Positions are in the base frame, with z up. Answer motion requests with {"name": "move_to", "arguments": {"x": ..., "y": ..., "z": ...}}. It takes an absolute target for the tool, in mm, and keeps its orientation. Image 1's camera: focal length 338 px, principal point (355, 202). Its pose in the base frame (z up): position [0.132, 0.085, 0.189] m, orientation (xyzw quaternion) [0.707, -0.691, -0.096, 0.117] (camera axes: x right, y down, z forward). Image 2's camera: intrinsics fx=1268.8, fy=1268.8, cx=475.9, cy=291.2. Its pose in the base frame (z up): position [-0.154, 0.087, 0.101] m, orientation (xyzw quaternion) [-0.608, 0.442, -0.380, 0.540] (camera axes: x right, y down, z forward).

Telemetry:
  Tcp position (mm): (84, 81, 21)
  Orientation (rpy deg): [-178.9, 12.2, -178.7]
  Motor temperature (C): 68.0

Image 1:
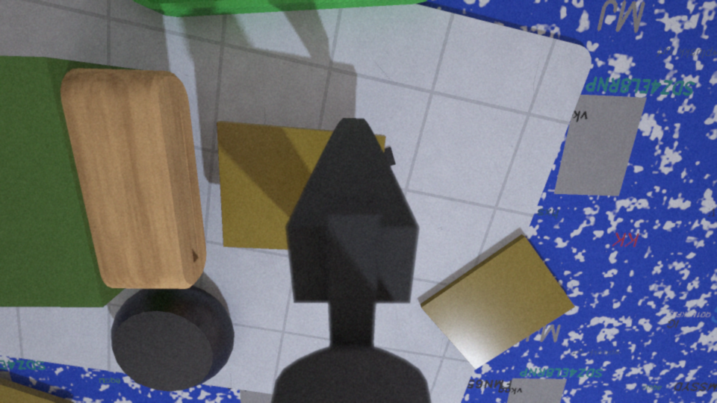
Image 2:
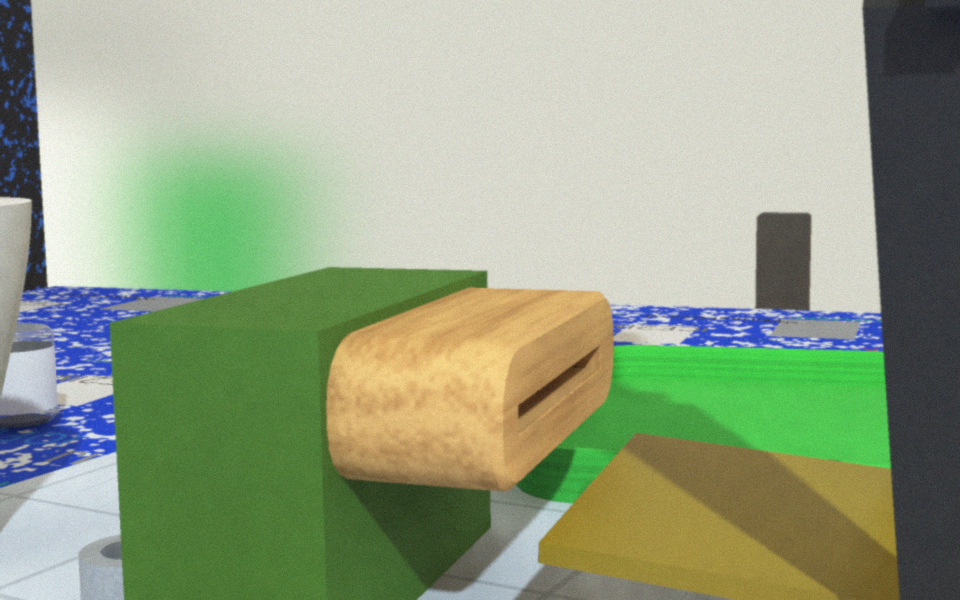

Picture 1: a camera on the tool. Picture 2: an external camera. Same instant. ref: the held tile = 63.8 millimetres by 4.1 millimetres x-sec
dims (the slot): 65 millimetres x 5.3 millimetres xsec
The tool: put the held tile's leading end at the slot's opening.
{"name": "move_to", "arguments": {"x": 88, "y": 88, "z": 41}}
